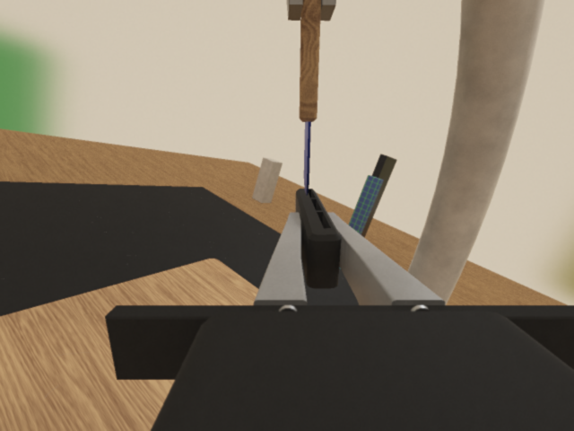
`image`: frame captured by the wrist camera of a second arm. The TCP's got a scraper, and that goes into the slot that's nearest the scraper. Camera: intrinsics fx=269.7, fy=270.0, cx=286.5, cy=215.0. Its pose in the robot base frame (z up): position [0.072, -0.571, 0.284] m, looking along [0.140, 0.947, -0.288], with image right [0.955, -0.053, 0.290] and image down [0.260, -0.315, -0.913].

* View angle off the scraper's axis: 76°
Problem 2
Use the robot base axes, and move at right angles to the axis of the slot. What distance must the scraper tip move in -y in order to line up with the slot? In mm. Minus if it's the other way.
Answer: -2.0
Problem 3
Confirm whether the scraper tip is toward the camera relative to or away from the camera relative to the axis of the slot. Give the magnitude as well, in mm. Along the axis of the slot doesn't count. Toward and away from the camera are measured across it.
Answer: Hard to tell from this view: somewhere between 12.0 mm toward and 1.0 mm toward. A closer look or another angle would help.
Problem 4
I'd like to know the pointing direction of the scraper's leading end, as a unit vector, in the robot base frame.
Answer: [0.29, 0.00, -0.96]
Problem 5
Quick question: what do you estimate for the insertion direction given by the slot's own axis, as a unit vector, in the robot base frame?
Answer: [0.29, 0.00, -0.96]
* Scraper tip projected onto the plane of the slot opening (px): (305,205)
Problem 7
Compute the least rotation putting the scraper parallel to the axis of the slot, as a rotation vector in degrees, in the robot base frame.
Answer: [0, 0, 0]
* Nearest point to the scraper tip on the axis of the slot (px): (316,191)
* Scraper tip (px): (306,192)
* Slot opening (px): (316,204)
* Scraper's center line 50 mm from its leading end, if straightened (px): (308,110)
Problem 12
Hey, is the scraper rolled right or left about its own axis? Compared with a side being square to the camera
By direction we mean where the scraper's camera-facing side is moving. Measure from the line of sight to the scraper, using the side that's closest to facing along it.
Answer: Right
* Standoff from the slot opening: 8.8 mm
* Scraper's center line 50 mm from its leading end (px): (308,110)
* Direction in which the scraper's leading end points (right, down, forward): [0.00, 0.95, 0.32]
